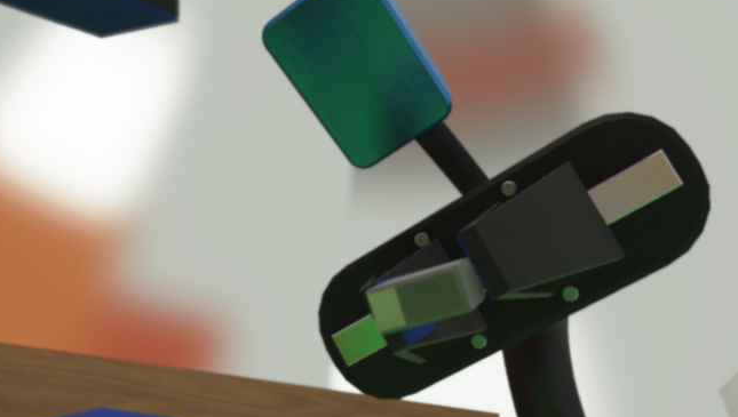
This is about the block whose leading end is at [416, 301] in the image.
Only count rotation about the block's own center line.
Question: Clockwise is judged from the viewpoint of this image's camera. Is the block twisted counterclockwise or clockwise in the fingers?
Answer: Clockwise
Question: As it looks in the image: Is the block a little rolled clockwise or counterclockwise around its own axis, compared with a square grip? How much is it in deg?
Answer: 13.2 deg clockwise
